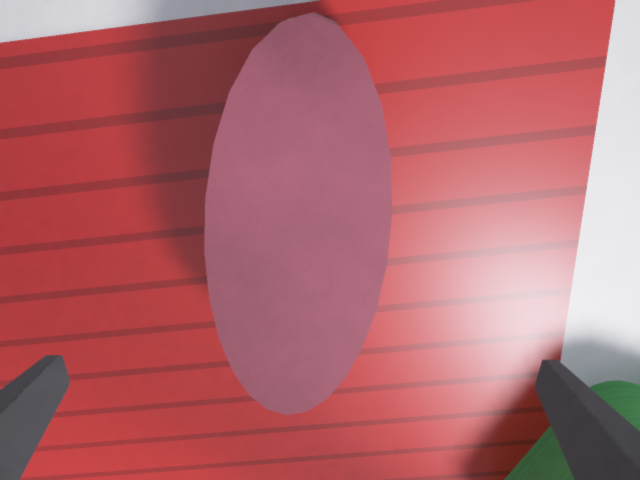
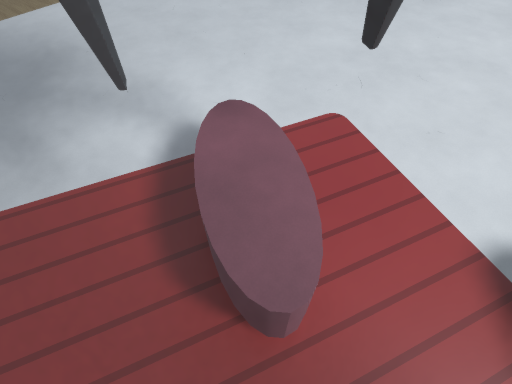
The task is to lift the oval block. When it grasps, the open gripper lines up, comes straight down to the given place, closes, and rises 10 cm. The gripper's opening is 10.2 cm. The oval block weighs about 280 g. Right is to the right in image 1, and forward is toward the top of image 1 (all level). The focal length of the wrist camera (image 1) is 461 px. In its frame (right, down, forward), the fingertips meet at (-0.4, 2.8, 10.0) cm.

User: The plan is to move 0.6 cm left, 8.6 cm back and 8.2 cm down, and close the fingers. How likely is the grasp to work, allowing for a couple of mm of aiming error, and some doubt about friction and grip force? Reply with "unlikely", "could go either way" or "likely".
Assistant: unlikely

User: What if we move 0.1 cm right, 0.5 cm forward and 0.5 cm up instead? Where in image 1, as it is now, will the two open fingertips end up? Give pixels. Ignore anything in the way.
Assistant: (53, 366) and (555, 371)

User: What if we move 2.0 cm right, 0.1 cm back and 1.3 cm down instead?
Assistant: (176, 333) and (599, 337)
